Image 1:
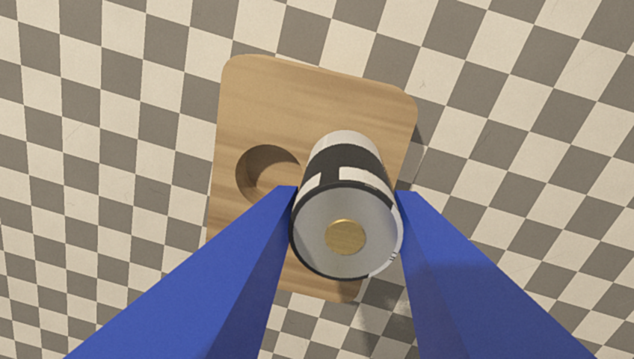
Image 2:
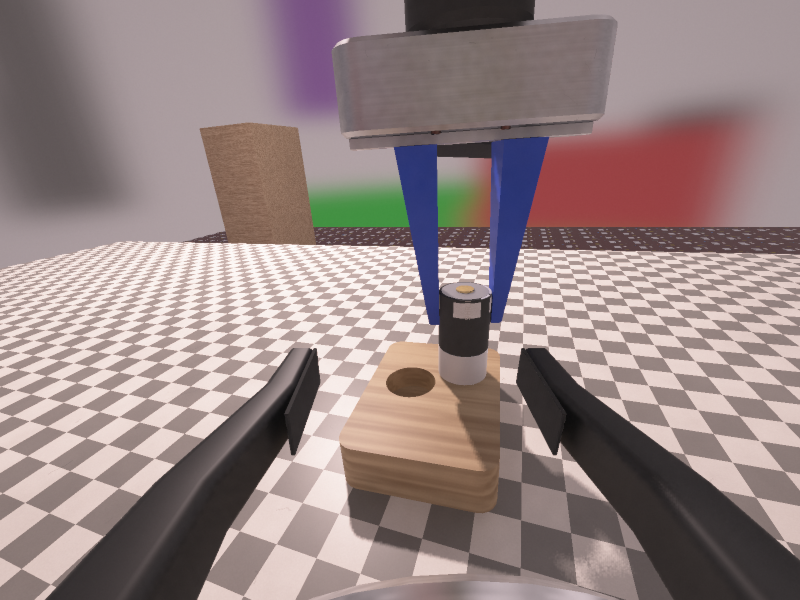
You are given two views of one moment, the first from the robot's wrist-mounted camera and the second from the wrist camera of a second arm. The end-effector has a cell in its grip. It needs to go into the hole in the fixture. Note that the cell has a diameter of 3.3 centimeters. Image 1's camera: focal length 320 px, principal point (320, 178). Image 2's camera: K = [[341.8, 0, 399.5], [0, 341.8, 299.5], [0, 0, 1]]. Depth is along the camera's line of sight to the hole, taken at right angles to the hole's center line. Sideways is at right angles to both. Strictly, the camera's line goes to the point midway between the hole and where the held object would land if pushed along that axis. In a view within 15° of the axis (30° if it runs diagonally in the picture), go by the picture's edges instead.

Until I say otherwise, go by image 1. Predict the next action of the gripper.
Move the cell 30.8 mm left and 20.6 mm farther from the camera. Then slide it straight in.

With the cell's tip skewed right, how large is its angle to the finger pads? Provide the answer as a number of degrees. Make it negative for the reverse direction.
-1
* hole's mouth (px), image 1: (269, 178)
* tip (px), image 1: (344, 165)
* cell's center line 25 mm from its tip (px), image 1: (344, 186)
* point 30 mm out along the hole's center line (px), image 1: (251, 205)
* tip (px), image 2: (462, 371)
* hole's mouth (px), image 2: (410, 381)
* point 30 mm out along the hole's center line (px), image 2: (408, 343)
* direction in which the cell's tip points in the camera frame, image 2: [0.04, 0.92, 0.39]
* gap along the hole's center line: 1.4 mm
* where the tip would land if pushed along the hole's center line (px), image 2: (462, 372)
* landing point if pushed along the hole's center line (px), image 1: (344, 164)
